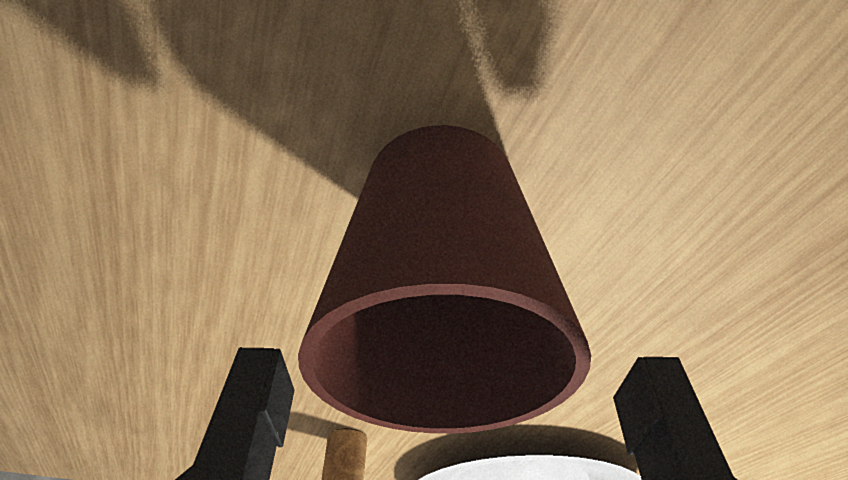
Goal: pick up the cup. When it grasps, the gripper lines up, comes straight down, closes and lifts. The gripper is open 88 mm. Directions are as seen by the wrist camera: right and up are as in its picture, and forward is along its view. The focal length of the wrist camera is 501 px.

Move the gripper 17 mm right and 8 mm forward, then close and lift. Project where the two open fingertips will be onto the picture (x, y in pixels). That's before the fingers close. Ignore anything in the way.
[357, 362] and [673, 369]

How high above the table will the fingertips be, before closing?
63 mm

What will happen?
A finger hits the cup on the way in.
